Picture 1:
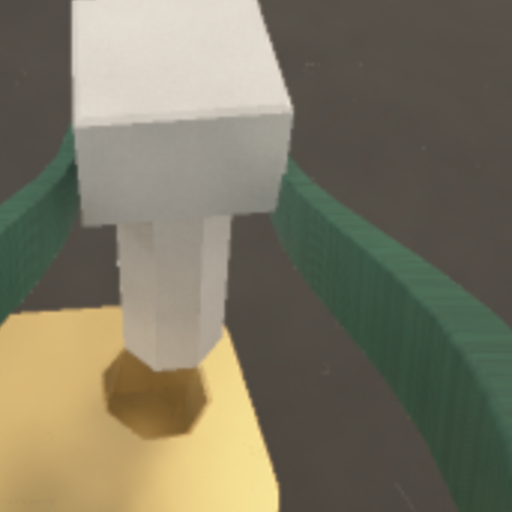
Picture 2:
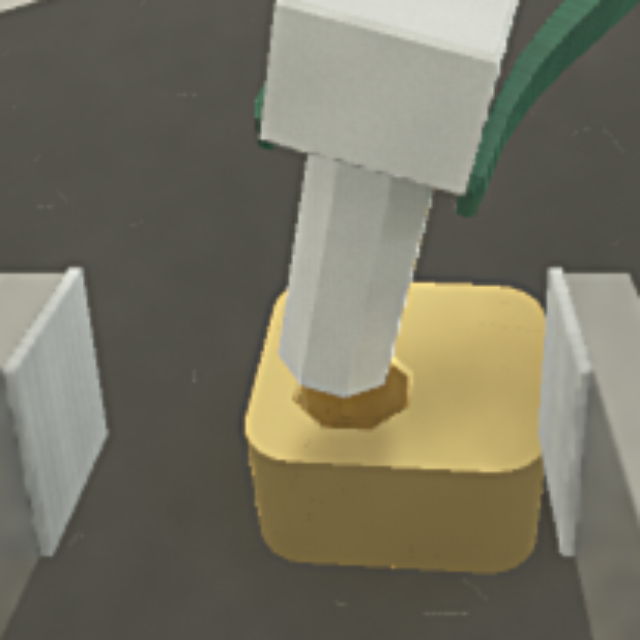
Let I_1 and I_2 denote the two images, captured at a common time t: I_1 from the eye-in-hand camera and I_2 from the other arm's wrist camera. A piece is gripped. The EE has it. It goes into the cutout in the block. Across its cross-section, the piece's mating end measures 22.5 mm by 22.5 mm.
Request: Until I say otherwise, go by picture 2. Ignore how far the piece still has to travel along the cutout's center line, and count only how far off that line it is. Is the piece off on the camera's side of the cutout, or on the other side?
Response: the camera's side

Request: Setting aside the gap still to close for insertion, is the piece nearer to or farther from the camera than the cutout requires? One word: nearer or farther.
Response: nearer

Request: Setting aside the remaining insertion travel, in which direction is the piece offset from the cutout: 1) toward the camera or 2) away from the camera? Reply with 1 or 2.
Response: 1

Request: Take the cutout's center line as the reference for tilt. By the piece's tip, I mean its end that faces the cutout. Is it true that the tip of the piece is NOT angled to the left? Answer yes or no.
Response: no

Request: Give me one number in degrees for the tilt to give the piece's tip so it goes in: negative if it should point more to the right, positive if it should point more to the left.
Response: -11°

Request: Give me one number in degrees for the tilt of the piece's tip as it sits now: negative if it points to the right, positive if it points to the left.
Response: +11°

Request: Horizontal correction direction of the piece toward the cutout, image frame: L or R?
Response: R

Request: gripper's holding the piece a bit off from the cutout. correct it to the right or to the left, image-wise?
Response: to the right
